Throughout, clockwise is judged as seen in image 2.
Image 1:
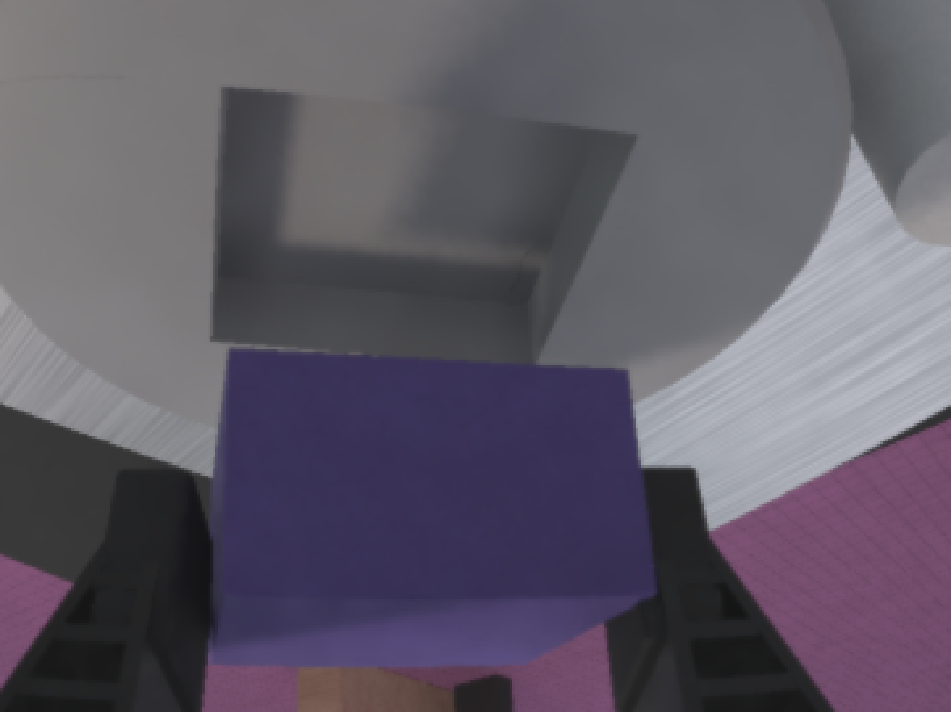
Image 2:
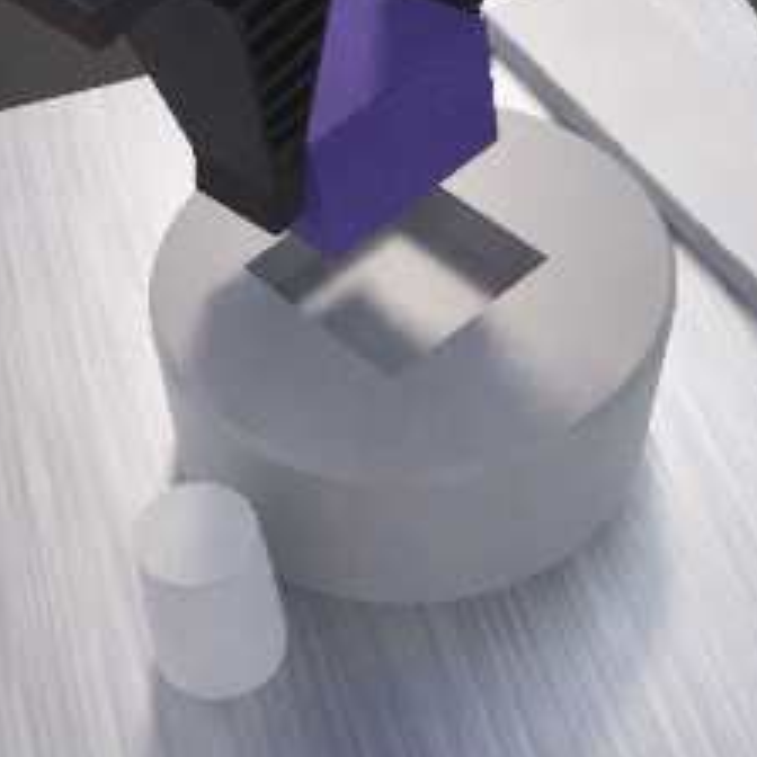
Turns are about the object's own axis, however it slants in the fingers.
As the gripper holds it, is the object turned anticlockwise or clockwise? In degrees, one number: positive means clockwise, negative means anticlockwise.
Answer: 12.0
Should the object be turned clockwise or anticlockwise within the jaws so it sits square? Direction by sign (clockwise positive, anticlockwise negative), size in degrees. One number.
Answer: -12.0
